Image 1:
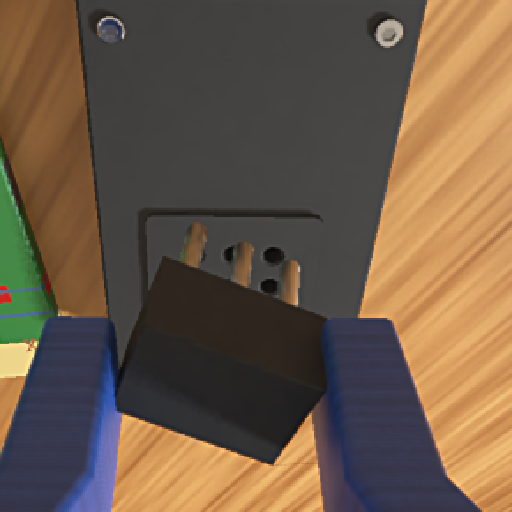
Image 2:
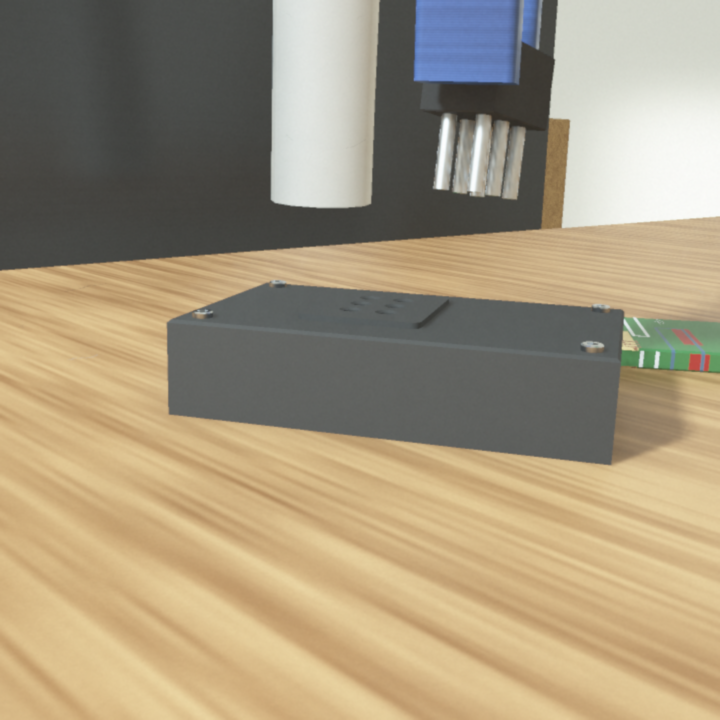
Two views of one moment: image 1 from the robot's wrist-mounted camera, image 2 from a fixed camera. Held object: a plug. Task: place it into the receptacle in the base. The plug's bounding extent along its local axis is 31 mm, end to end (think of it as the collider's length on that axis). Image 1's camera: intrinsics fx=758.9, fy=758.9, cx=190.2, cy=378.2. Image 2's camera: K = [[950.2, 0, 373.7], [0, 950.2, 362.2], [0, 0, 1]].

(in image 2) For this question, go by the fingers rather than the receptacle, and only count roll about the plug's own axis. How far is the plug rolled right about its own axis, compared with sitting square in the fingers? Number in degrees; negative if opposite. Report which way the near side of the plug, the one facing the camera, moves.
-20.6

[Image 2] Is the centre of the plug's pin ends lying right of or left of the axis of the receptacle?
Right

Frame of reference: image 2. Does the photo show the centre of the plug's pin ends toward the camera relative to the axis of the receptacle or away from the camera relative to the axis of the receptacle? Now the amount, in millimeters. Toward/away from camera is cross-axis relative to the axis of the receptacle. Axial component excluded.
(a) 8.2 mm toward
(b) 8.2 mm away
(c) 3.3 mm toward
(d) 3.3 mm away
c

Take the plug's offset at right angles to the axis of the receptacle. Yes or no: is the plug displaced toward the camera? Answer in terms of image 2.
Yes

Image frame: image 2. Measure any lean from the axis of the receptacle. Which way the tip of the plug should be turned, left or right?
It should be turned to the right.

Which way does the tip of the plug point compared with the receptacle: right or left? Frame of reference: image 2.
Left

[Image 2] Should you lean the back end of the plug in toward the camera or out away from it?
toward

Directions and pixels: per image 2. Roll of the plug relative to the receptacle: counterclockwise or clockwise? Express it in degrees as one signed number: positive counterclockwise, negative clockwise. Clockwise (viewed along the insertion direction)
-19.5

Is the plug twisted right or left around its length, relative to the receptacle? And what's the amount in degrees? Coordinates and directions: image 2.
Left, 19.5°

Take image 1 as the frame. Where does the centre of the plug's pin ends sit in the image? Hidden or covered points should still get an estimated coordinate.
(234, 268)

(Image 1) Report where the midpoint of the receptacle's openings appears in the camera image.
(231, 271)

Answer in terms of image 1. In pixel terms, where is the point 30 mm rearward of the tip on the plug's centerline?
(213, 397)

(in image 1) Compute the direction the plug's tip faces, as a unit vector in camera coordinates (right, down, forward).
[0.14, -0.68, 0.72]

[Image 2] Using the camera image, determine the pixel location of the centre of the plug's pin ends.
(476, 194)

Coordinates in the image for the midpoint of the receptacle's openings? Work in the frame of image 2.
(378, 304)

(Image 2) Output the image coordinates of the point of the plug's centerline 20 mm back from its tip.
(487, 98)

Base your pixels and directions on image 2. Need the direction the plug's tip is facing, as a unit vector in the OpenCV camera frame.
[-0.11, 0.98, 0.14]

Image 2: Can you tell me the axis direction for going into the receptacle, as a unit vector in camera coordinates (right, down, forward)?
[-0.03, 0.97, 0.24]

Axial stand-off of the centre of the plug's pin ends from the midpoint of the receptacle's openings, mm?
25.4 mm

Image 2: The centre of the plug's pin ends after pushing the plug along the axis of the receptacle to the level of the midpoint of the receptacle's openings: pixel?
(469, 311)

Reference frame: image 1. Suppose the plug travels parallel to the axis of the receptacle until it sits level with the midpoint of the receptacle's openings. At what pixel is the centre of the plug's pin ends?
(231, 184)
